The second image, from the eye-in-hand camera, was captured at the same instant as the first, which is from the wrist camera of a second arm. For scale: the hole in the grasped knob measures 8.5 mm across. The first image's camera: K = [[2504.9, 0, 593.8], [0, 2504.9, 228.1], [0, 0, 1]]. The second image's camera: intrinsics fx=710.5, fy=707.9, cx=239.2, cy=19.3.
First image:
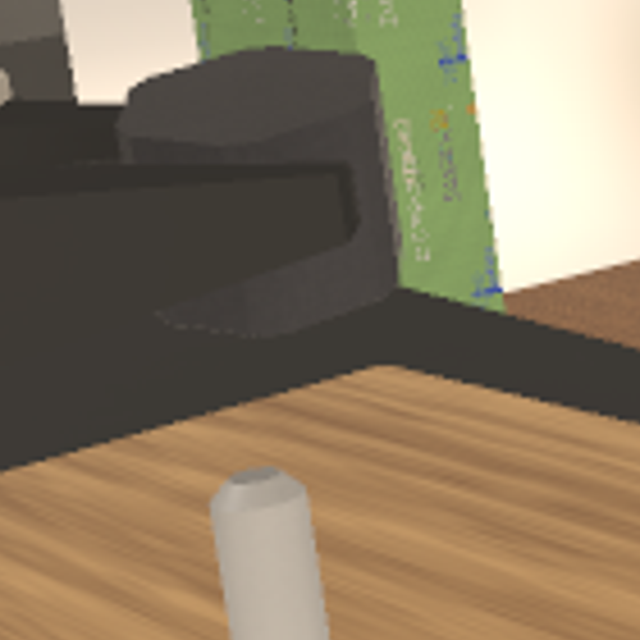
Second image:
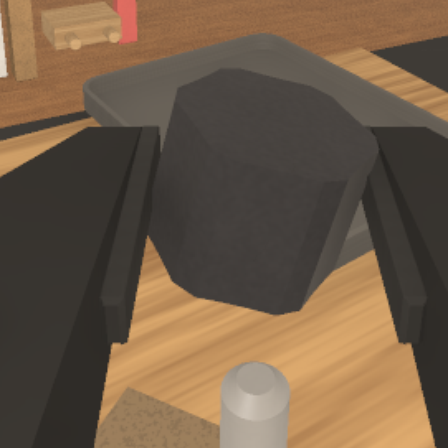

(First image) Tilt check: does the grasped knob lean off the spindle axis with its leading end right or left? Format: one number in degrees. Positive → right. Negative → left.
1

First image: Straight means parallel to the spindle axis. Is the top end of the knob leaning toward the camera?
Yes

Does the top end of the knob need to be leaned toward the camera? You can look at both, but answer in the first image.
No

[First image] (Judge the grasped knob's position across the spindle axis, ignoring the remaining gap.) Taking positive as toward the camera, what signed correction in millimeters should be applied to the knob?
+1.9 mm

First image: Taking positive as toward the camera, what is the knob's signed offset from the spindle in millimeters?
-1.9 mm

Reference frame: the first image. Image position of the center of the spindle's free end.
(254, 475)

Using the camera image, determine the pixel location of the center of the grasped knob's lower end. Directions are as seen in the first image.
(279, 278)

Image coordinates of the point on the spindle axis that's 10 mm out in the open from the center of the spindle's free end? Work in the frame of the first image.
(235, 360)

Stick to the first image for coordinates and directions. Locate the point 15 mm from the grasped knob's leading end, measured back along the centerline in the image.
(251, 112)

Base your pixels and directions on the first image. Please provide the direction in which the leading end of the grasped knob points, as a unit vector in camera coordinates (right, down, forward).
[0.10, 0.91, 0.40]

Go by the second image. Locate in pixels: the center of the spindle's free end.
(255, 378)

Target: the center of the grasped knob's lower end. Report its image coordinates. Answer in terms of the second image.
(238, 242)

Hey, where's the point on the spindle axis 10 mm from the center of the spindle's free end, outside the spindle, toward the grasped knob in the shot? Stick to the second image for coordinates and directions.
(258, 312)

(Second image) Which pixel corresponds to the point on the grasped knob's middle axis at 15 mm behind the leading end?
(273, 132)

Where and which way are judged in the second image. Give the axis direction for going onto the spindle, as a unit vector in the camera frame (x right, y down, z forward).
[-0.02, 0.93, 0.37]

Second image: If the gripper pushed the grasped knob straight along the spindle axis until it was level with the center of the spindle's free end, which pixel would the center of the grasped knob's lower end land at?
(235, 348)

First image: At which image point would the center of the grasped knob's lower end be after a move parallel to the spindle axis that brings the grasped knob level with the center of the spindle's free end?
(308, 460)

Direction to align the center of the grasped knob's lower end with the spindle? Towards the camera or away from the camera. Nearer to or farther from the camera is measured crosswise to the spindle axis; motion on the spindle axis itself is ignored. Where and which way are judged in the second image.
Towards

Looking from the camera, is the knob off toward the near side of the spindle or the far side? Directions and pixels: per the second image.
Far side
